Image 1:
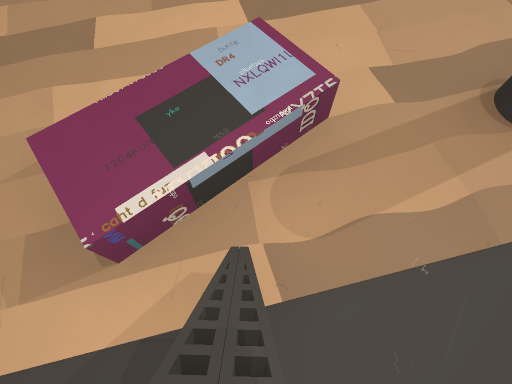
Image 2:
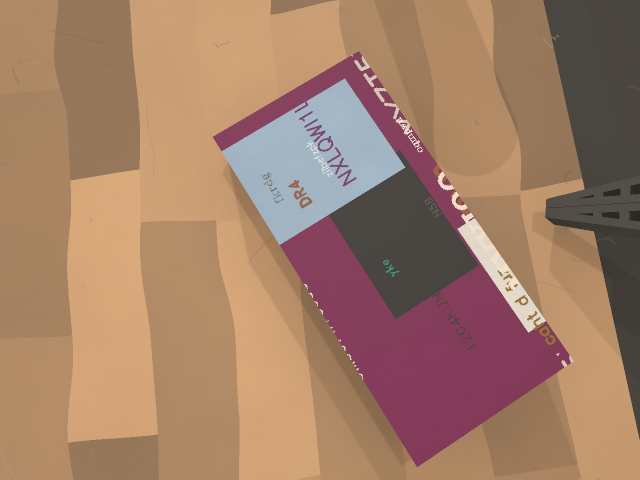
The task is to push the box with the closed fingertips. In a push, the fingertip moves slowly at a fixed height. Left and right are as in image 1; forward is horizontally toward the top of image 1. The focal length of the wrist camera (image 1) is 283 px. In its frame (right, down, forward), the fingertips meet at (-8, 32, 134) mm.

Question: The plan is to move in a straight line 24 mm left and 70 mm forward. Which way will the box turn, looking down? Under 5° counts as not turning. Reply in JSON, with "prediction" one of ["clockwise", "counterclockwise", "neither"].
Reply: {"prediction": "neither"}
